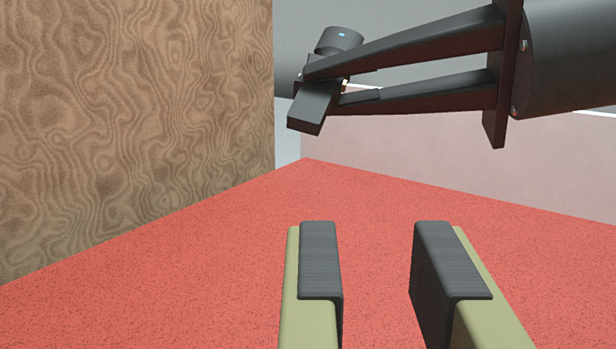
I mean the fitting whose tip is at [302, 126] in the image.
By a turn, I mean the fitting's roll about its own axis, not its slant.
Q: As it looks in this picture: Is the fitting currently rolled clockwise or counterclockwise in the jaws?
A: Clockwise
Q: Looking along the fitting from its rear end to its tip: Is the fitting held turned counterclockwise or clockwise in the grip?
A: Counterclockwise
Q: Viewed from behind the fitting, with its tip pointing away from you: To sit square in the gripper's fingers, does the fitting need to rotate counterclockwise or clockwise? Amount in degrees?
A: Clockwise, 15.3°
